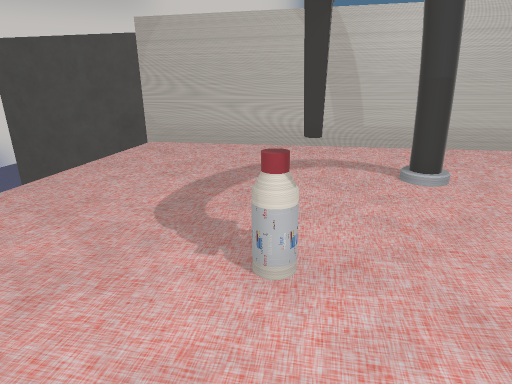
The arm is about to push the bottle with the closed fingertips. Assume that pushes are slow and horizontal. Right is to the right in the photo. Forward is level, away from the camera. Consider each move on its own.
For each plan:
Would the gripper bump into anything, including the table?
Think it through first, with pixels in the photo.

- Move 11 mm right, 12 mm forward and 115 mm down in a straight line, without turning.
Path of the gripper's tip: (313, 136) to (317, 247)
Height above the table: 143 mm to 28 mm
Nothing is in the way.
Answer: No.

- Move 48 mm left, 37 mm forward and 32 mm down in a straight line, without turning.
Path of the gripper's tip: (313, 136) to (258, 163)
Height above the table: 143 mm to 112 mm
After 36 mm, a finger hits the bottle at (275, 151).
Answer: Yes.

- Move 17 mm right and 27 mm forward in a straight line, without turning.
Path of the gripper's tip: (313, 136) to (326, 132)
Height above the table: 143 mm to 143 mm
Nothing is in the way.
Answer: No.
